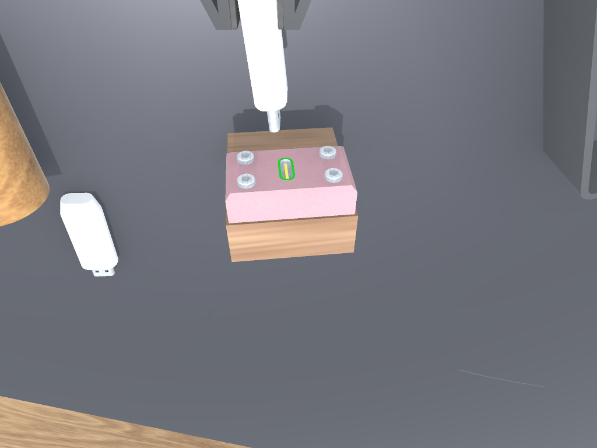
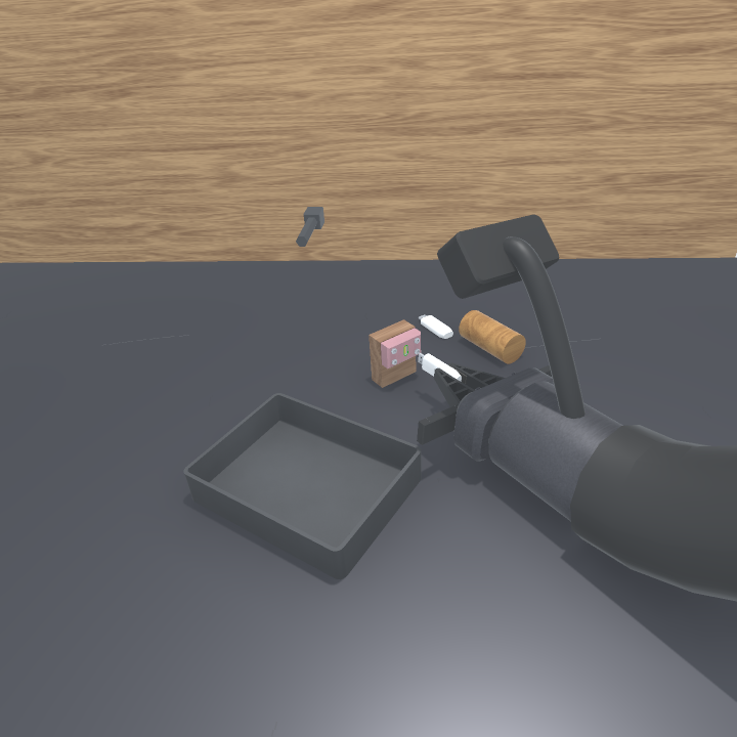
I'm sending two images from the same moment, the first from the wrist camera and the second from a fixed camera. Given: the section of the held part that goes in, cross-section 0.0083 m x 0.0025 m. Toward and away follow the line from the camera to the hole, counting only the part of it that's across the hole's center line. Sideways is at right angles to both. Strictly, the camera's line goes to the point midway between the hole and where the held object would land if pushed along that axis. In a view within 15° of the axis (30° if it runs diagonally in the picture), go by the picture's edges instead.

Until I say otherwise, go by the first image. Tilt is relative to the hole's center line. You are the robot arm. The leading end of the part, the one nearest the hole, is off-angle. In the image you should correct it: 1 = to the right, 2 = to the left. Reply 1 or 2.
2
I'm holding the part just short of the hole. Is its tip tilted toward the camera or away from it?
Toward the camera.
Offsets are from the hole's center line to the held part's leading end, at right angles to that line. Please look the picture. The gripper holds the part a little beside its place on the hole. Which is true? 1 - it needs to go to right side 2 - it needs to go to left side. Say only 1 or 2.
1
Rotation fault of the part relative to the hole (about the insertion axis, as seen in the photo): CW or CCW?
CW
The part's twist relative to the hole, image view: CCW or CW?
CW
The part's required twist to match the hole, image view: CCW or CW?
CCW
